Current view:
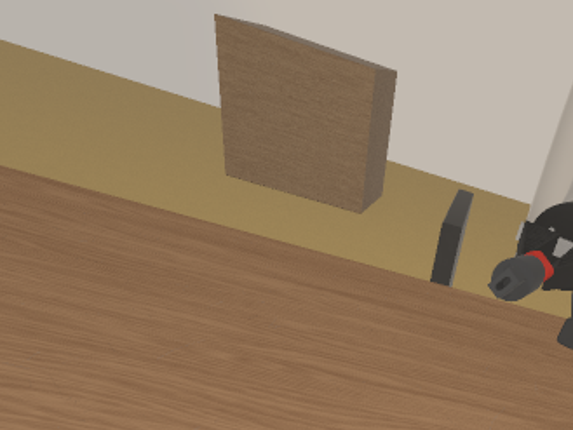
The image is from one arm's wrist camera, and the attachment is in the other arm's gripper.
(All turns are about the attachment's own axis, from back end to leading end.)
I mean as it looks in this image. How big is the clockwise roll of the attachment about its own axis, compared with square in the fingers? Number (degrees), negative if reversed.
31
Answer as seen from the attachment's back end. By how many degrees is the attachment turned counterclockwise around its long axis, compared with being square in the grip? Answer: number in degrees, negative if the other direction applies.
31
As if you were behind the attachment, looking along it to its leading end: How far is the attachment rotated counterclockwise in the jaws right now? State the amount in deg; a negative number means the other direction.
31
